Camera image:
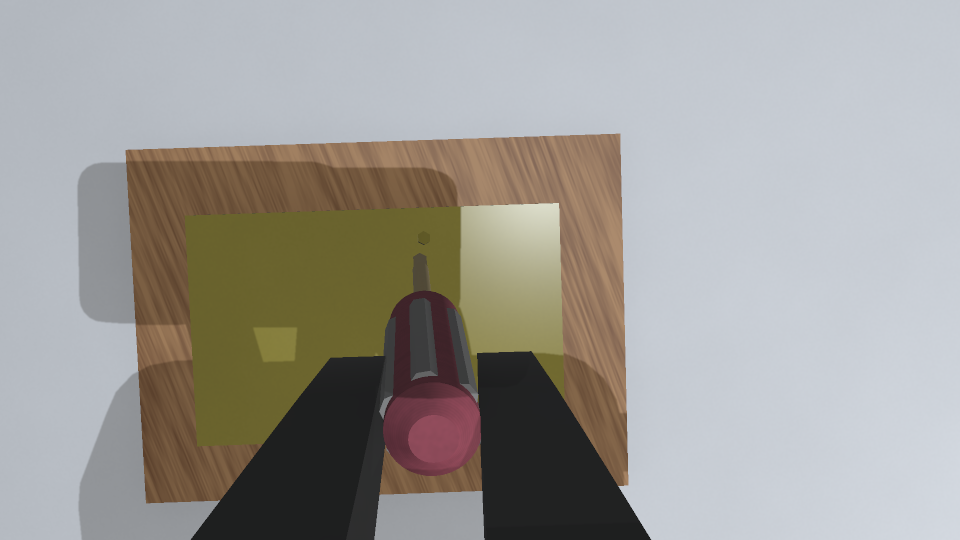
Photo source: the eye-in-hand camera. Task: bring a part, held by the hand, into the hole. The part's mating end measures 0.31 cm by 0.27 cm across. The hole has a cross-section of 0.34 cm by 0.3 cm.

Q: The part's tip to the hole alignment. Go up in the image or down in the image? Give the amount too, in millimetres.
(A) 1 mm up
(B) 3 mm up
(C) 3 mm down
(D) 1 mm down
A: B
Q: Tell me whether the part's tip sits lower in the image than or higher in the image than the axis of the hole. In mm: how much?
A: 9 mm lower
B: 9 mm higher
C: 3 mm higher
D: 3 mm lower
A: D
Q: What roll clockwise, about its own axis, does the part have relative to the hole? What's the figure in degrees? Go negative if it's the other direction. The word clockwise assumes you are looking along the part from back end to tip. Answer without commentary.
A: 0
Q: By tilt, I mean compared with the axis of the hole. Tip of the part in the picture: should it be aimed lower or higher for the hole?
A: lower
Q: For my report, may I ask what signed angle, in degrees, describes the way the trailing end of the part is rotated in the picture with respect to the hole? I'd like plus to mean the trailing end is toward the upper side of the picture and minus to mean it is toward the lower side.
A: -8°
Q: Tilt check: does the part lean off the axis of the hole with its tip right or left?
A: left
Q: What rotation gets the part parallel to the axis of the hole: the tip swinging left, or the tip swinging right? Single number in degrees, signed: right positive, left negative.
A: 4
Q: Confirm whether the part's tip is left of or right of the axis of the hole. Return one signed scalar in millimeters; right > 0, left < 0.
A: 1
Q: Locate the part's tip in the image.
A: [419, 260]
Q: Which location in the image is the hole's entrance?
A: [423, 238]
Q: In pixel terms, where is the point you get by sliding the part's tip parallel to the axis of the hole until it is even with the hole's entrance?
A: [426, 252]
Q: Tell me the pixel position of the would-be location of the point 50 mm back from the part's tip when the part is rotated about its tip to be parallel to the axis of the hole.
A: [404, 278]
